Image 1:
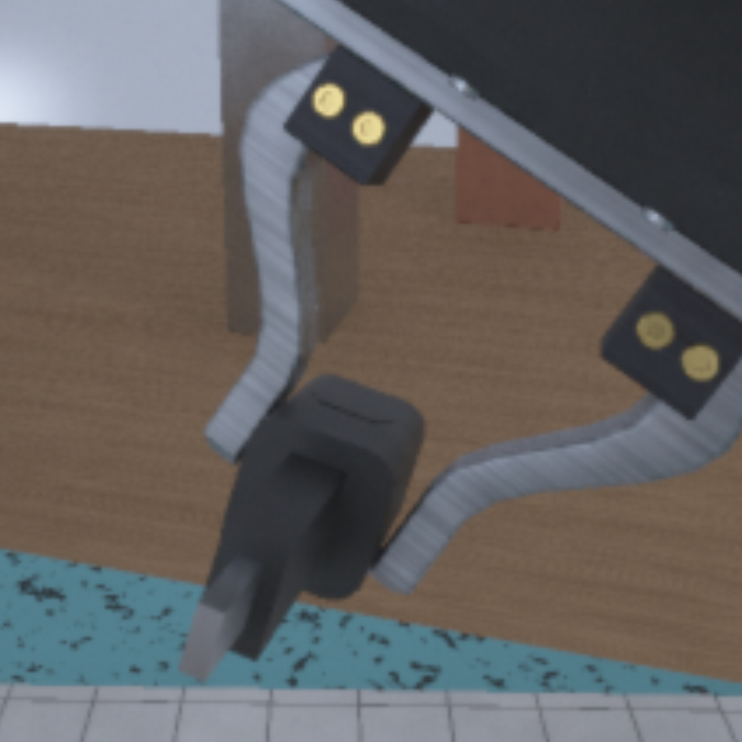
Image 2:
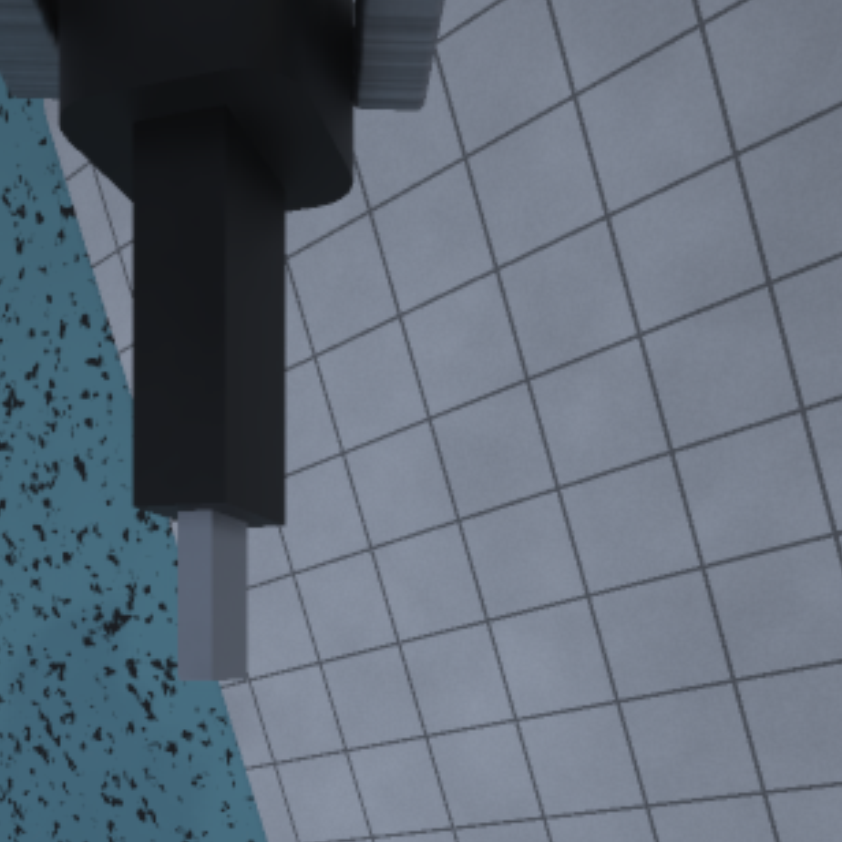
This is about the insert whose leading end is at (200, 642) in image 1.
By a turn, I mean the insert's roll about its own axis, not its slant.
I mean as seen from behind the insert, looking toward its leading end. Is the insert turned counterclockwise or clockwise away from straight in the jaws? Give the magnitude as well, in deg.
Clockwise, 17°

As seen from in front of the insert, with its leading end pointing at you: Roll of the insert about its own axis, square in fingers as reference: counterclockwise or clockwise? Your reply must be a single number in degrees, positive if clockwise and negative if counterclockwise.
-17

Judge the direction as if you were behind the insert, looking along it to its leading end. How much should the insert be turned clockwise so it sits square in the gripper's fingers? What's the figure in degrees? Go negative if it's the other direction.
-17
